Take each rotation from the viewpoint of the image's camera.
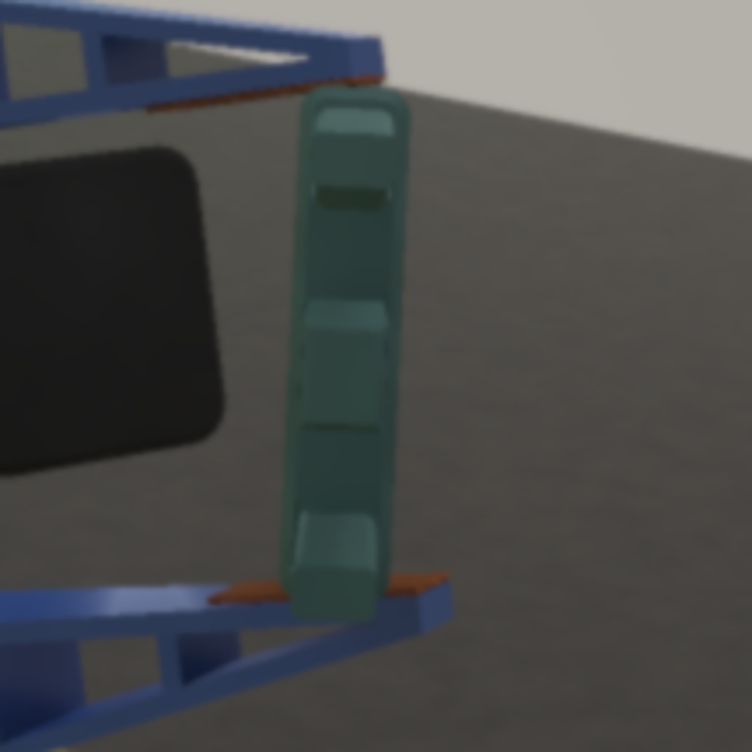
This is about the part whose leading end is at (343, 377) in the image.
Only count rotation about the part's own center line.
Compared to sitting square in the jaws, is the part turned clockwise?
Yes

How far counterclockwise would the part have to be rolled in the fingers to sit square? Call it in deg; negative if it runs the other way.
+10
